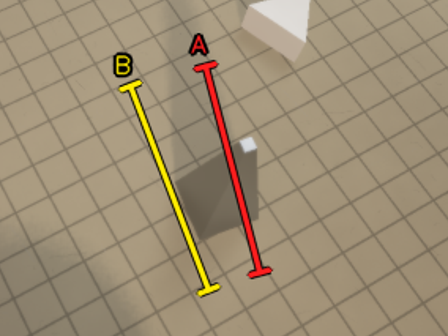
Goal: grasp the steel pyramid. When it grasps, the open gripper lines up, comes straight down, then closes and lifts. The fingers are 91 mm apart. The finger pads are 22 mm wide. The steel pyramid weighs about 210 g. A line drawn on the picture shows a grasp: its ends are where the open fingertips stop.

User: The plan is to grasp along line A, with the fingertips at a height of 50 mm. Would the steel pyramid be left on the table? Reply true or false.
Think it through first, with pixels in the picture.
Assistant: Open fingertips: (205, 66) and (259, 272)
Way in: clear.
The fingers overlap it by 19 mm from their tips.
Width at the pads: 13 mm
Once gripped, the pads press on it about 10° from head-on.
Weight: about 210 g
Center of mass: (224, 186), 0 mm horizontally from the middle of where it's gripped
The pads can hold that.
Answer: false
